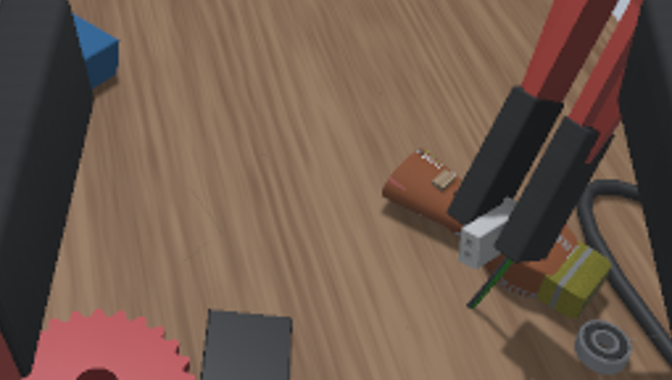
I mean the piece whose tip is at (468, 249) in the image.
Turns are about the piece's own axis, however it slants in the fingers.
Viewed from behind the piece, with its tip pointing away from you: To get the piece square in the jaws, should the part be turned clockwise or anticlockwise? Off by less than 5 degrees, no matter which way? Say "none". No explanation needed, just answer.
anticlockwise
